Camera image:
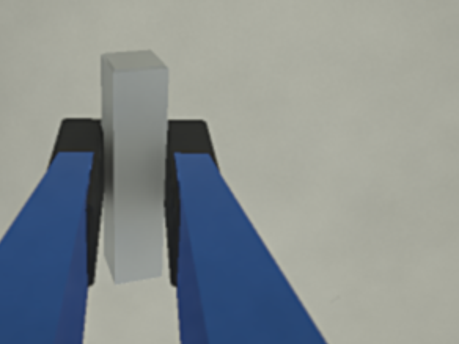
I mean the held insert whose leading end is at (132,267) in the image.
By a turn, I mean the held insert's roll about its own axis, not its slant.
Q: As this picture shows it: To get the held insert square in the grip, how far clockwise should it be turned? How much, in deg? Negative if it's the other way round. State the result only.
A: 15.6
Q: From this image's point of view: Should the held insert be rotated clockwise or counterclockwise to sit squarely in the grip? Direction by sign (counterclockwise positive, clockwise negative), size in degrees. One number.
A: -15.6
